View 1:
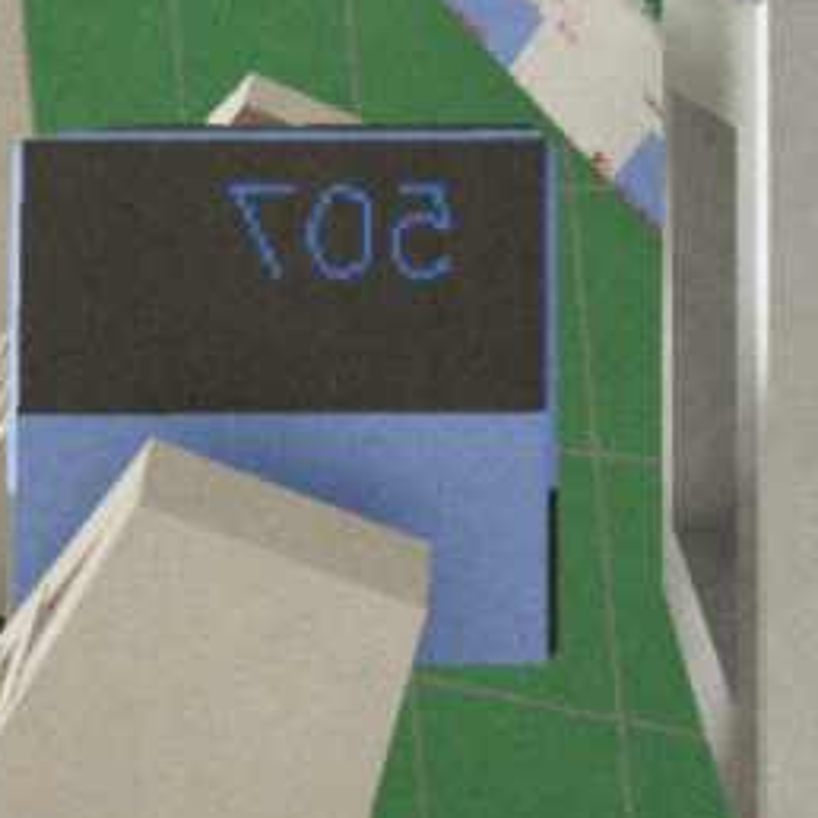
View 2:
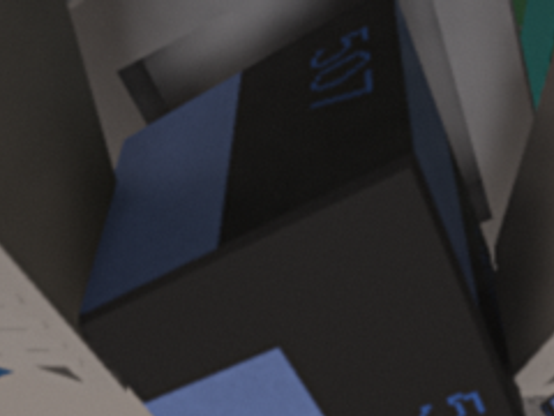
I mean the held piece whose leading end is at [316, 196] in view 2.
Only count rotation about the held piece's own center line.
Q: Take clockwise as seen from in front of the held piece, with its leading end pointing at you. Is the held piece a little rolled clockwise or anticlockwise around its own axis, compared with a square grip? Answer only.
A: Clockwise

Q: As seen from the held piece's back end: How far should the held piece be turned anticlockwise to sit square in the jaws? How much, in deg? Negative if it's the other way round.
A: -27

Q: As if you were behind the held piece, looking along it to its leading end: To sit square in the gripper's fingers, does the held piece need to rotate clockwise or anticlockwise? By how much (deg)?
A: Clockwise, 27°

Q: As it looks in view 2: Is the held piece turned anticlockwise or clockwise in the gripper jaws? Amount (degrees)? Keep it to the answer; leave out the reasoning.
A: Anticlockwise, 27°
